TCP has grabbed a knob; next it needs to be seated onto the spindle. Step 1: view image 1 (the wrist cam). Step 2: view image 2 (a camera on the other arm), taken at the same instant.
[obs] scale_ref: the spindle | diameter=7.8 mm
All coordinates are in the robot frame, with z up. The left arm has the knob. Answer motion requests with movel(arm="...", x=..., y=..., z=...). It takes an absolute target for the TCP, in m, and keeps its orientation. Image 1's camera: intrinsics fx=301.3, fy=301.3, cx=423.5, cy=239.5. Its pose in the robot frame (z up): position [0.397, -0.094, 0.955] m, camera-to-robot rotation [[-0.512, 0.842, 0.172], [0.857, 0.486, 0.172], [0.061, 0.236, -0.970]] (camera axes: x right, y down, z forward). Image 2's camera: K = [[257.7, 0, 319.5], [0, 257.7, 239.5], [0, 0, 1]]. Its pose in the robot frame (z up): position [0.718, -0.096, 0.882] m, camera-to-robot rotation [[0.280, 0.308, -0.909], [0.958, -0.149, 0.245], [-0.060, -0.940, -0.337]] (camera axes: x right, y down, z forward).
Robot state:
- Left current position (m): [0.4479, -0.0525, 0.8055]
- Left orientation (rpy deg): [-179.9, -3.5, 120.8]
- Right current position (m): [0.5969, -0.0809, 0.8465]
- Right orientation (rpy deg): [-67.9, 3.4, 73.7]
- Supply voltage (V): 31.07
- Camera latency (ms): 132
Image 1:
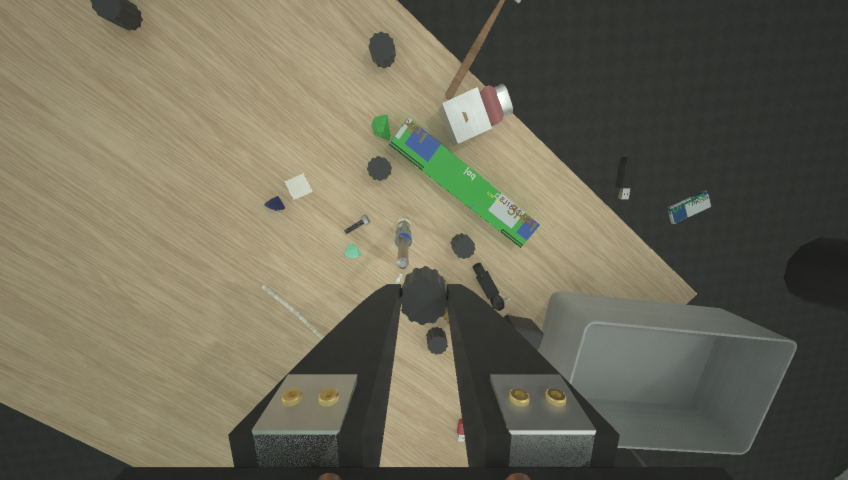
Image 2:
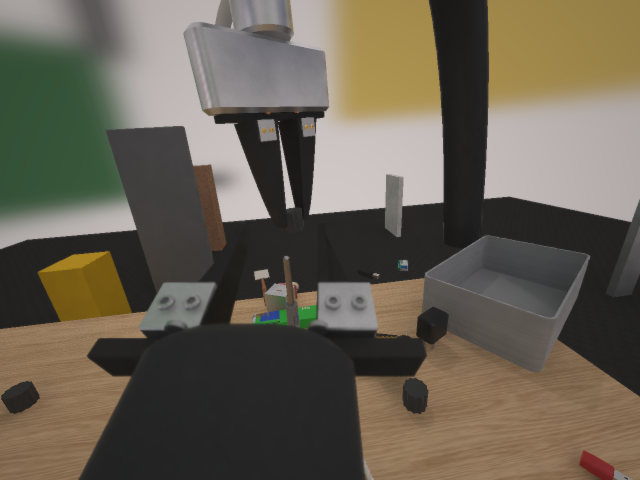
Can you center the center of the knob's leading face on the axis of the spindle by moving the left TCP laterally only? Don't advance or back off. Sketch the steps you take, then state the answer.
Now at [0.4479, -0.0525, 0.8055]
Move by [0.0028, -0.0123, 0.0000]
x: 0.4479 + 0.0028 = 0.4507
y: -0.0525 - 0.0123 = -0.0648
z: 0.8055 + 0.0000 = 0.8055
=> movel(arm="left", x=0.4507, y=-0.0648, z=0.8055)
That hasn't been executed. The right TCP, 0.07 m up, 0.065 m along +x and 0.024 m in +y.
movel(arm="right", x=0.6619, y=-0.0569, z=0.9165)
